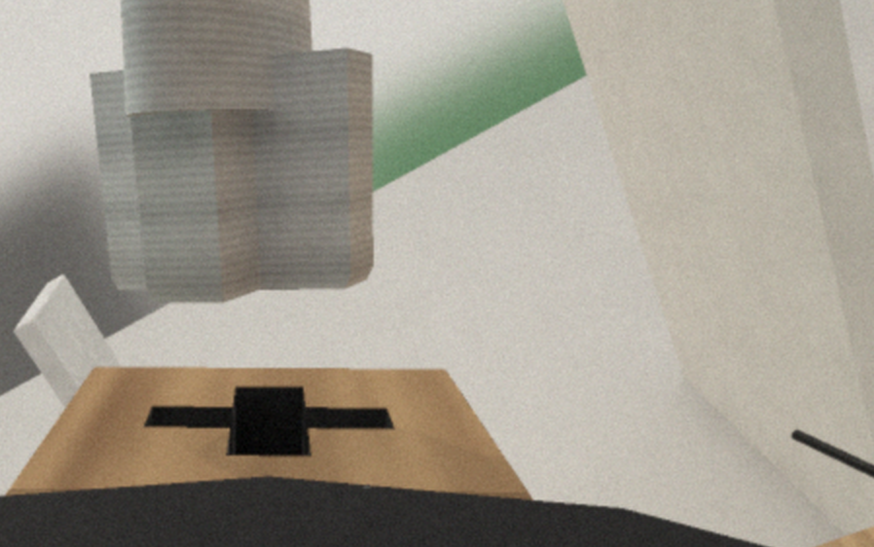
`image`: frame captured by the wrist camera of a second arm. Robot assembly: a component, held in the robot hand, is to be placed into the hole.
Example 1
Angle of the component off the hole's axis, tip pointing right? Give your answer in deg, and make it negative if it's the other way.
3

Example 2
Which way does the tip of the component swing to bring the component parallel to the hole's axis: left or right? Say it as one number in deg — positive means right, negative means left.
-3

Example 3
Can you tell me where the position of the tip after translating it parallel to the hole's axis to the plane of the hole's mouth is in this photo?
(241, 416)

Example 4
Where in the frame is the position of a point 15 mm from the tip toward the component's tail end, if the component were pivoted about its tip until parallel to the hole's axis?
(240, 40)

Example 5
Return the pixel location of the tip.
(241, 285)

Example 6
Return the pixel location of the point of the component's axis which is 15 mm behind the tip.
(227, 41)

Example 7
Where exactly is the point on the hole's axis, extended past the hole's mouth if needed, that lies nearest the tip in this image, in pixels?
(270, 285)

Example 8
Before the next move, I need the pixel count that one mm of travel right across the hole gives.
13.5

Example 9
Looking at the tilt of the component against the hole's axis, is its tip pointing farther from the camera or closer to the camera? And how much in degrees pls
Closer, 2°

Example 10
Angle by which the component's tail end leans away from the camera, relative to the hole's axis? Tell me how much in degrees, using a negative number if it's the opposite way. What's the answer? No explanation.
2

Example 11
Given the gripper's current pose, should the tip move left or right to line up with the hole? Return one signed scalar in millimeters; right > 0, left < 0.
2

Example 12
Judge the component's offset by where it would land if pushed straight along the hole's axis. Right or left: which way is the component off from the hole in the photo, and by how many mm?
Left, 2 mm

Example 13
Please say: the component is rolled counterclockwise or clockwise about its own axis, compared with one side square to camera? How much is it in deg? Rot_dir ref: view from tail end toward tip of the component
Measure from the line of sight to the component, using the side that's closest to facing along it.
Clockwise, 24°

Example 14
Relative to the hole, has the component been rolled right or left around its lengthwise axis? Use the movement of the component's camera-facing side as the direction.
Left

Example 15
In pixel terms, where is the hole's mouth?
(269, 417)
